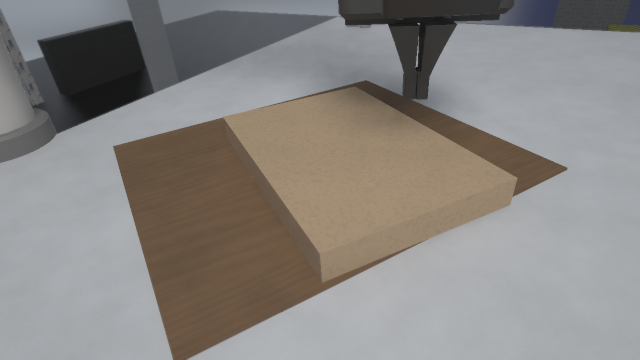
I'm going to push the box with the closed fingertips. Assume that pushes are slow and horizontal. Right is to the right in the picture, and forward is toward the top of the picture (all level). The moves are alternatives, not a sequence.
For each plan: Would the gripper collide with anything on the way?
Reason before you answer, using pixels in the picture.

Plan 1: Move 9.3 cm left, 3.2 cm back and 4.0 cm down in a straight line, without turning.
Path of the gripper's tip: (414, 96) to (310, 159)
Height above the table: 3.6 cm to -0.3 cm
After 3.7 cm, a finger hits the box at (387, 115).
Answer: Yes.

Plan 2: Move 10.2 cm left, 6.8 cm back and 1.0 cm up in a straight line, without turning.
Path of the gripper's tip: (414, 96) to (290, 125)
Height above the table: 3.6 cm to 4.7 cm
Nothing is in the way.
Answer: No.

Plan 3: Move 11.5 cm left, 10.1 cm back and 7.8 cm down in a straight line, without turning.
Path of the gripper's tip: (414, 96) to (281, 250)
Height above the table: 3.6 cm to -4.1 cm
After 3.1 cm, a finger hits the box at (401, 118).
Answer: Yes.

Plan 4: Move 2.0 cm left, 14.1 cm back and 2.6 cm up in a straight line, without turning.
Path of the gripper's tip: (414, 96) to (435, 149)
Height above the table: 3.6 cm to 6.2 cm
Nothing is in the way.
Answer: No.

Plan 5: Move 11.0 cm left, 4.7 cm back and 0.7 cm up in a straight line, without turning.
Path of the gripper's tip: (414, 96) to (282, 117)
Height above the table: 3.6 cm to 4.4 cm
Nothing is in the way.
Answer: No.
